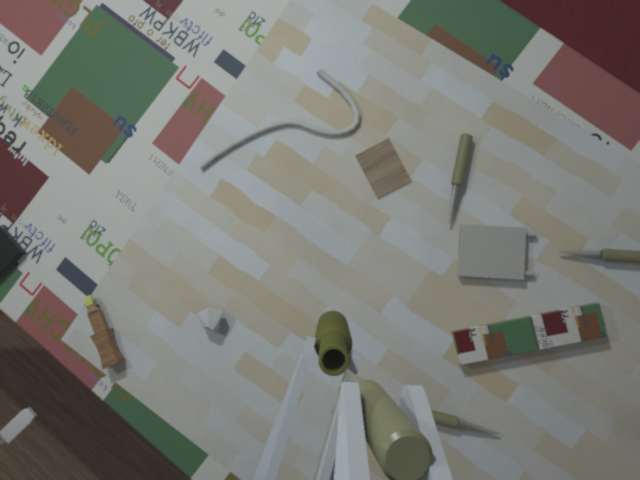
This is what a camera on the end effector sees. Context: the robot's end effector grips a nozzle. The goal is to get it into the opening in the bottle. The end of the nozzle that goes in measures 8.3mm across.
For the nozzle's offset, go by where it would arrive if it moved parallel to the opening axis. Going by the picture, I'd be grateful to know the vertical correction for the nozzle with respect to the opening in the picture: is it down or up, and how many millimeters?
Up, 0.7 mm
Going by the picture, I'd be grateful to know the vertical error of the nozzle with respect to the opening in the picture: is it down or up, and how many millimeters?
Down, 0.7 mm
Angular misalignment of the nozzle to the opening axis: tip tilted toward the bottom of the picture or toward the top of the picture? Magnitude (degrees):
up, 1 degree
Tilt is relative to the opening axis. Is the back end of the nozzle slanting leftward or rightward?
It slants rightward.
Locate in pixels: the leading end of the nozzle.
[347, 371]
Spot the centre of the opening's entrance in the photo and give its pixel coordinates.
[333, 360]
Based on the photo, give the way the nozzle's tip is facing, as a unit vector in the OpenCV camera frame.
[-0.10, 0.02, 0.99]
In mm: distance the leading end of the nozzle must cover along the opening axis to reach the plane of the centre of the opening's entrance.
Unclear from nearly end-on: about 0 to 21 mm. A look from the side would settle it.
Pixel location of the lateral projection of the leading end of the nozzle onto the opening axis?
[334, 369]
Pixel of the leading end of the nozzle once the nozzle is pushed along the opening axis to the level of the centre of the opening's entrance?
[345, 362]
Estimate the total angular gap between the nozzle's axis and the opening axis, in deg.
7 degrees
